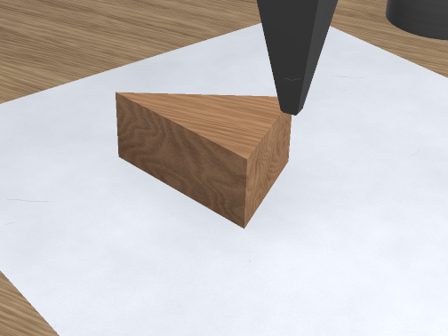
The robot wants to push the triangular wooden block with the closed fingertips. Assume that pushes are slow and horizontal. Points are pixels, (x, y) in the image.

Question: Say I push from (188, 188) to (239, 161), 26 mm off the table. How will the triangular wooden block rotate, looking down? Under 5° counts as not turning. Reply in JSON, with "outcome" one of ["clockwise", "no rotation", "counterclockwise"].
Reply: {"outcome": "counterclockwise"}
